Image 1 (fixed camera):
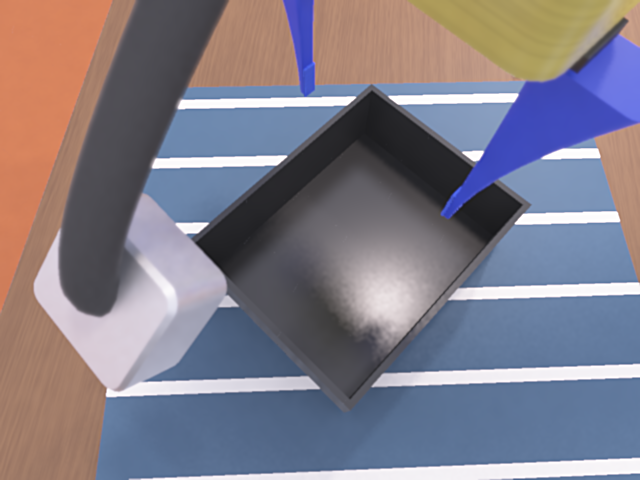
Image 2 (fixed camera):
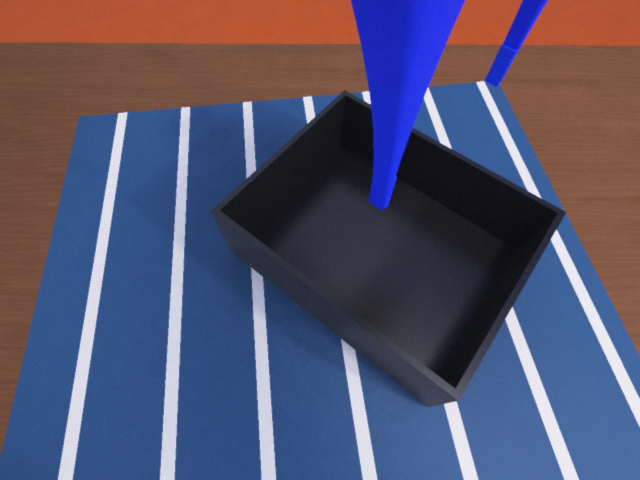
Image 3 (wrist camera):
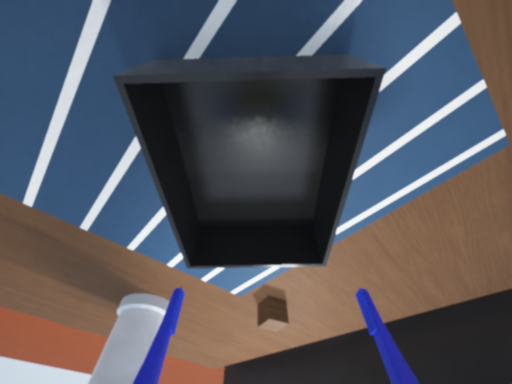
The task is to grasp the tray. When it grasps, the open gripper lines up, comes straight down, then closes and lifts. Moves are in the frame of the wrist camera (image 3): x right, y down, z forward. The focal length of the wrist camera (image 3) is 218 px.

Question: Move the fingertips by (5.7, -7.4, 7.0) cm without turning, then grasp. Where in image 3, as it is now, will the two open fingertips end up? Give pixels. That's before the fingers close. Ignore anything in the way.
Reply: (275, 169) and (385, 170)

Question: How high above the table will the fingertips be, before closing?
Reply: 2.2 cm

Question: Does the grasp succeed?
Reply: Yes.

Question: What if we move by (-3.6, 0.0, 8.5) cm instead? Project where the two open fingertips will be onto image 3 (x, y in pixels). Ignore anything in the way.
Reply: (175, 250) and (277, 250)

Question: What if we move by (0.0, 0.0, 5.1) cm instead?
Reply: (204, 261) and (327, 262)
